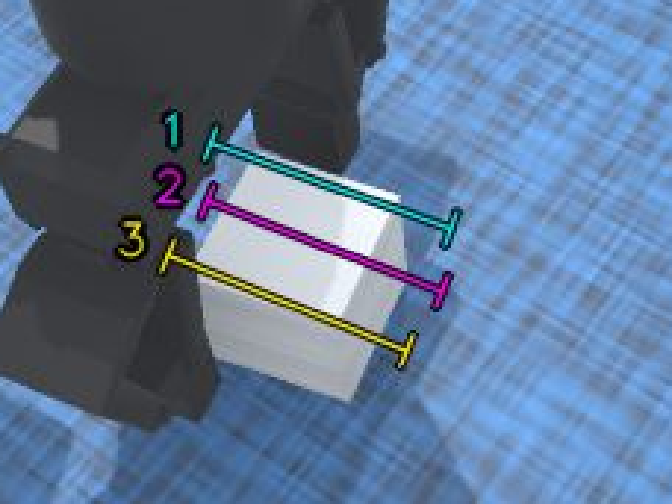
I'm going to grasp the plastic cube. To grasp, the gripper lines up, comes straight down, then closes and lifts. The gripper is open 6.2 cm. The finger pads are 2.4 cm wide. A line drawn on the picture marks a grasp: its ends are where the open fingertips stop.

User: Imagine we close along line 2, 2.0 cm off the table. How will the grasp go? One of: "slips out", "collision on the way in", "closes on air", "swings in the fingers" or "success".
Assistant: success
